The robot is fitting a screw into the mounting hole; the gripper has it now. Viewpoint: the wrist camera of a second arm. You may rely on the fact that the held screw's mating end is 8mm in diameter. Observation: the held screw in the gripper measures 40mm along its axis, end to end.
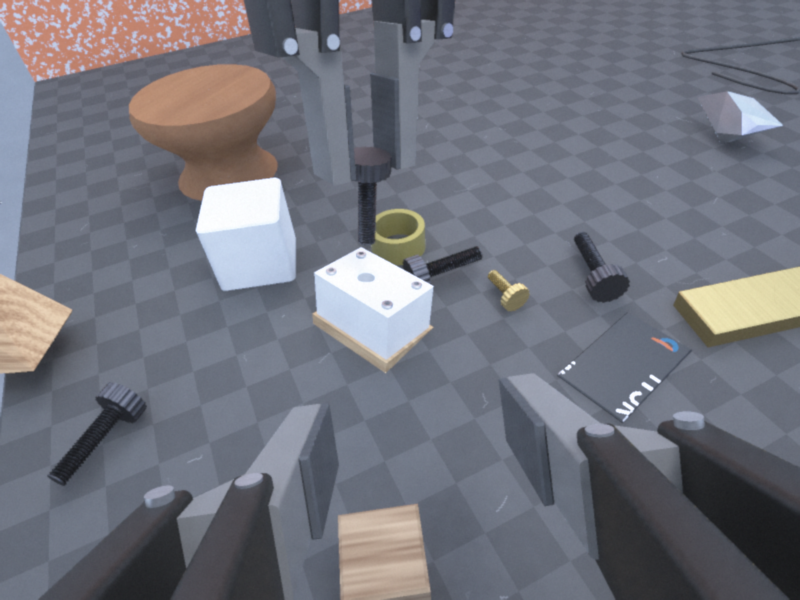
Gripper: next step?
It's lined up and straight, so push it straight in.

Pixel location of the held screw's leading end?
(366, 241)

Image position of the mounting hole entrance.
(366, 275)

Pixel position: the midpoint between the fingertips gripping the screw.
(365, 169)

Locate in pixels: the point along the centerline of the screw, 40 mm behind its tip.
(367, 155)

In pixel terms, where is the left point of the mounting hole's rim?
(356, 275)

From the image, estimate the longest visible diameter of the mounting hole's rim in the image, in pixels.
18 px

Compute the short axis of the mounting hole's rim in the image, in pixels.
11 px

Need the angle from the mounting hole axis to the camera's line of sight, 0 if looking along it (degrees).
54°

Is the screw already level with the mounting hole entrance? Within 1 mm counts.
No

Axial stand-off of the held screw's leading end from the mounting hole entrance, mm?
18 mm

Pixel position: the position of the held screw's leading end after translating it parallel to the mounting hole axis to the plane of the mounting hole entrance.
(366, 275)
